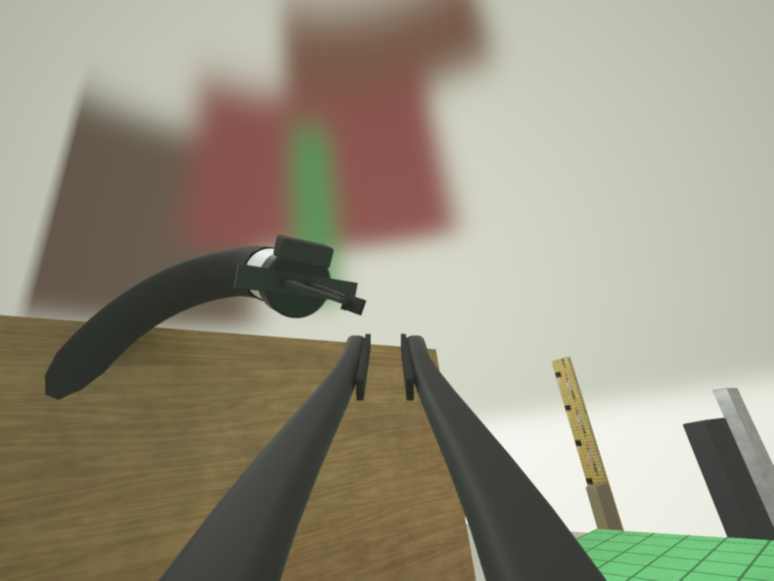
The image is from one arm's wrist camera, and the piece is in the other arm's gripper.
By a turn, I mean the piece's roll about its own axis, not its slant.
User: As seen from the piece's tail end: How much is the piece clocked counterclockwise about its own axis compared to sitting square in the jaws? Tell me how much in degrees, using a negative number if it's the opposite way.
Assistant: 10
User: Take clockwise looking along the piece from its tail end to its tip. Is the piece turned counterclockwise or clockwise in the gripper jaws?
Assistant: Counterclockwise
